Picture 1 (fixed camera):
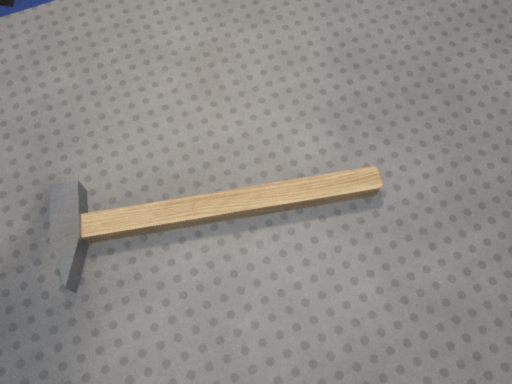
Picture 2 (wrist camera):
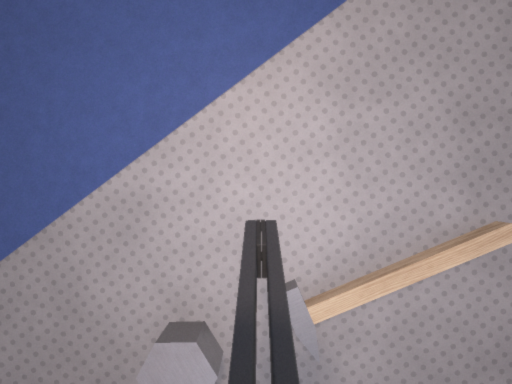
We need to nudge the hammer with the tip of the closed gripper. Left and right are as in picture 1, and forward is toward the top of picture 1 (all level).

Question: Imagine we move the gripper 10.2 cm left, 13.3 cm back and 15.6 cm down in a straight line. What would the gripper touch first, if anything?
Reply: The hexagonal solid steel block
